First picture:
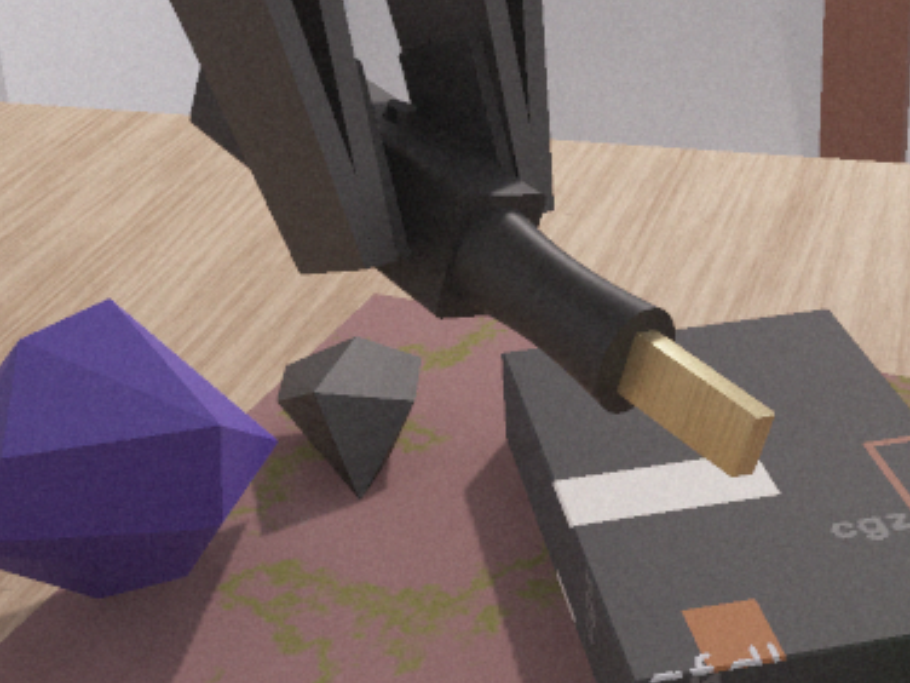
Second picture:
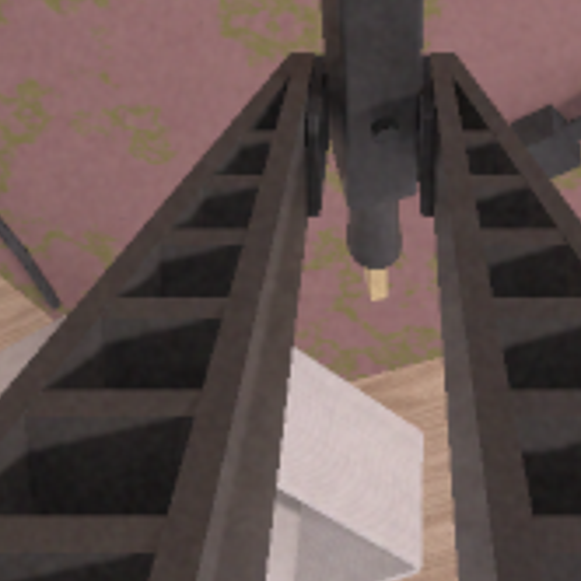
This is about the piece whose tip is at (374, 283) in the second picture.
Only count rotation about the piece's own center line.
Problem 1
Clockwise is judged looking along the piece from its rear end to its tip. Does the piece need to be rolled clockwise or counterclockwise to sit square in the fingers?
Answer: Clockwise
